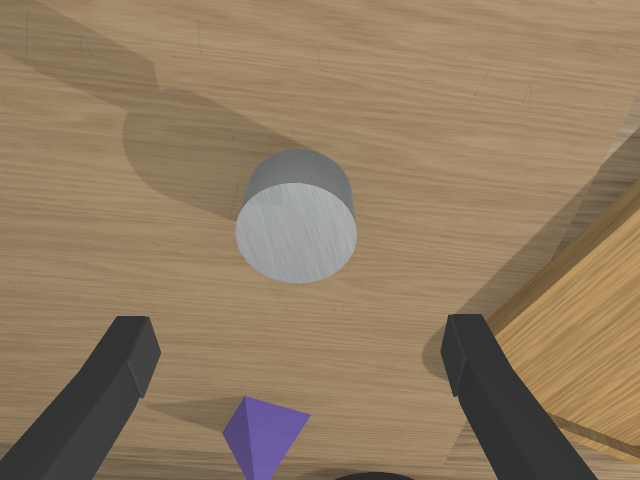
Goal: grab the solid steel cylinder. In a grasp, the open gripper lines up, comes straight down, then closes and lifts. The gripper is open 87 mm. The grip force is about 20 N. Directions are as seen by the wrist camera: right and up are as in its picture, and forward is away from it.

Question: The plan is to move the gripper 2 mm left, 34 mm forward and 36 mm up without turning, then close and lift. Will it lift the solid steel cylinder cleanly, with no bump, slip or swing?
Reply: Yes.

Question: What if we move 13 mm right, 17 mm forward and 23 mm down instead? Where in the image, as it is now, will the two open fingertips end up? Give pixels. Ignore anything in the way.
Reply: (212, 391) and (466, 390)

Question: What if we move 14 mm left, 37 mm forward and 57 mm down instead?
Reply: (155, 461) and (379, 460)
